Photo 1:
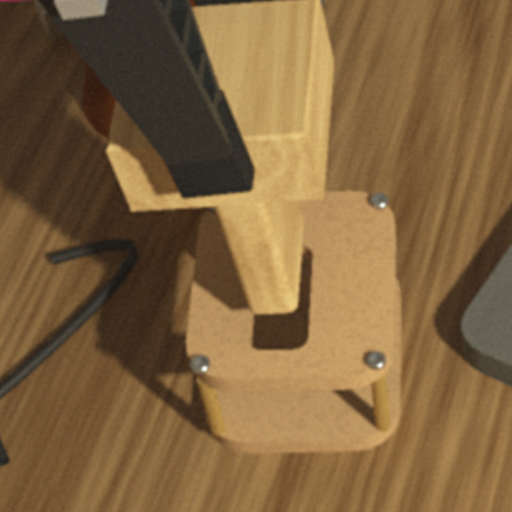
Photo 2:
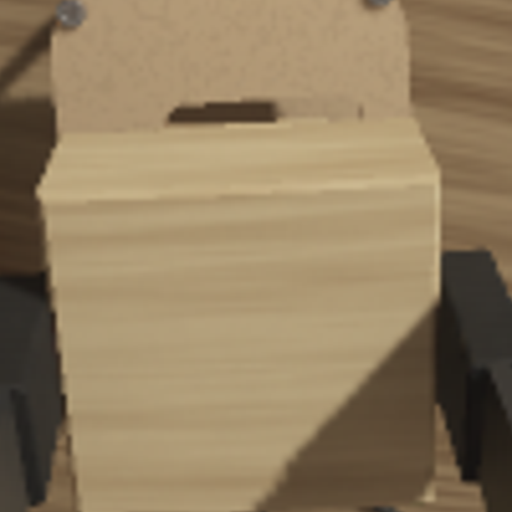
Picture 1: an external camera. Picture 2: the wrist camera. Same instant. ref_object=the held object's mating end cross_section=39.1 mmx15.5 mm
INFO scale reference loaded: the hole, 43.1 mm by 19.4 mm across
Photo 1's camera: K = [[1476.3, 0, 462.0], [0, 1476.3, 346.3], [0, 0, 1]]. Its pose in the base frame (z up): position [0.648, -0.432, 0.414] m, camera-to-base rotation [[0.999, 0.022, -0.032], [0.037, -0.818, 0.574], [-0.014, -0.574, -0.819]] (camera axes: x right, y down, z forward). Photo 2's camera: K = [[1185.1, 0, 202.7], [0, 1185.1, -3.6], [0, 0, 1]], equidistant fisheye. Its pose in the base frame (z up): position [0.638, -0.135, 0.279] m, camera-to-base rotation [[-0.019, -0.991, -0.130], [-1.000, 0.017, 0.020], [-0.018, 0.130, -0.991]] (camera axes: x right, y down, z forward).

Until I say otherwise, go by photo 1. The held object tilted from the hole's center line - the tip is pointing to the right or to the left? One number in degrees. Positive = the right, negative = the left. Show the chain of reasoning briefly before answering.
Tip at (277, 265)
50 mm back along its center line: (244, 160)
If it were straight, that would be at (257, 160)
The difference has a component of 13.1 px to the left
At about 3.39 px/mm, that's 13.1 / 3.39 = 3.9 mm
Its tail end leans asin(3.9 / 50) = 4° that way, so its tip points to the right
Answer: +4
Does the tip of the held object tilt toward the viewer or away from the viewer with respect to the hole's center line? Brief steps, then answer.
Tip at (277, 265)
50 mm back along its center line: (244, 160)
If it were straight, that would be at (257, 160)
The difference has a component of 3.4 px away from the viewer
At about 2.49 px/mm, that's 3.4 / 2.49 = 1.4 mm
Its tail end leans asin(1.4 / 50) = 2° that way, so its tip points toward the viewer
Answer: Toward
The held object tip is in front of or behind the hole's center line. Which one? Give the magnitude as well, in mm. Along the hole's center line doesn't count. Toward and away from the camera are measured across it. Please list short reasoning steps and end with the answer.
Photo 1: tip at (277, 265), hole at (281, 296)
Photo 2: tip at (242, 158), hole at (264, 143)
Let g be the gap along the axis, d the offset away from photo 1's camera, and s the offset to the right in photo 1
s ≈ 0.7 mm
In photo 1 it looks 10.1 mm out along the axis: 0.61 g + 0.79 d = 10.1
In photo 2 it looks -5.0 mm across the axis (right is positive): -0.99 d - 0.14 s = -5.0
Solving: g = 10.1 mm, d = 5.0 mm
Answer: Behind, 5.0 mm
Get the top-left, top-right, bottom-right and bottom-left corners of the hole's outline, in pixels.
(255, 245), (313, 244), (307, 349), (247, 350)
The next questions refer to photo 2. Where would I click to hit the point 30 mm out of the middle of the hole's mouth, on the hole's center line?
(269, 181)
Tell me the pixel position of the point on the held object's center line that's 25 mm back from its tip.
(243, 203)
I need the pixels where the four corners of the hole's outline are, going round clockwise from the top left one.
(162, 106), (360, 92), (364, 178), (169, 192)
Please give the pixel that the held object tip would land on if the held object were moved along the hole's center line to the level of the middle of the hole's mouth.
(241, 146)
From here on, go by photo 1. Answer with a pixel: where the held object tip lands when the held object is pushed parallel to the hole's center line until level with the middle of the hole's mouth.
(280, 284)
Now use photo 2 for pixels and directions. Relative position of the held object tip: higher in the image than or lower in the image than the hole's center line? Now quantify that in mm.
Lower, 0.7 mm
